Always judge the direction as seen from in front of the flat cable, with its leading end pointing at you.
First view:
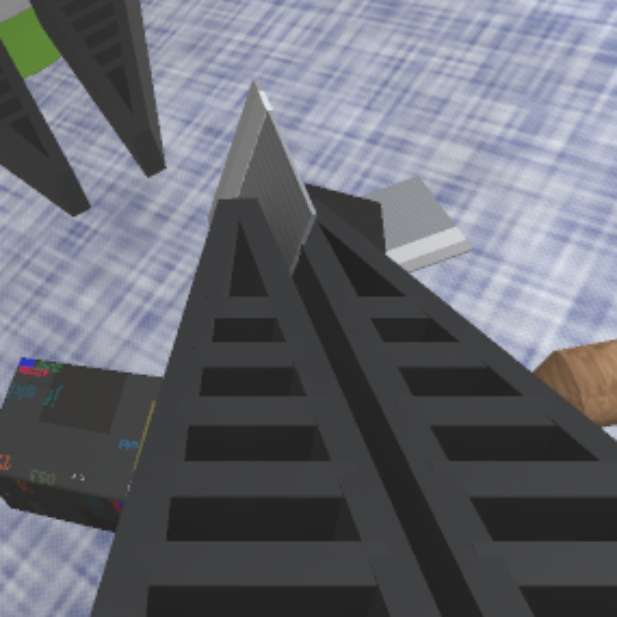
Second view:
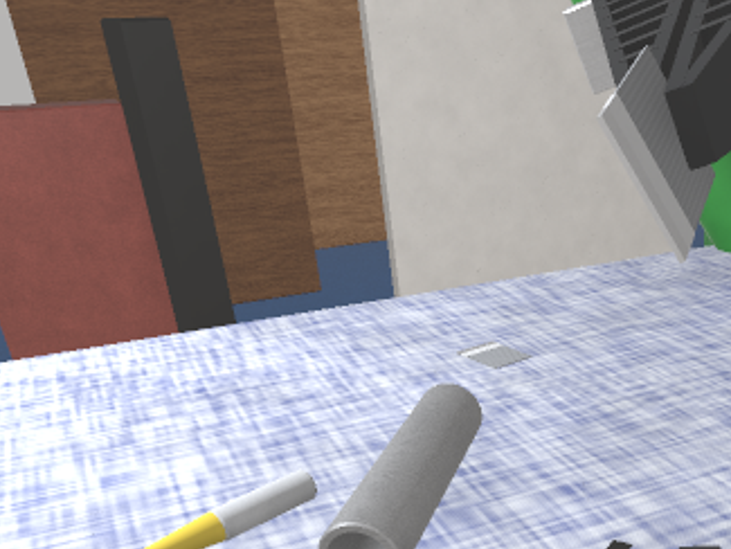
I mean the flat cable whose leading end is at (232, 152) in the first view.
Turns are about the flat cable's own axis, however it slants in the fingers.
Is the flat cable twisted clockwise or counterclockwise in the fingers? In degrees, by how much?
10° counterclockwise
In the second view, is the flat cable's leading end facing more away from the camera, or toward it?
Toward
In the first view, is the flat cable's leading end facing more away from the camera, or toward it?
Away
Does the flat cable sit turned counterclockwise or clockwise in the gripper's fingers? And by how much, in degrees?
10° counterclockwise
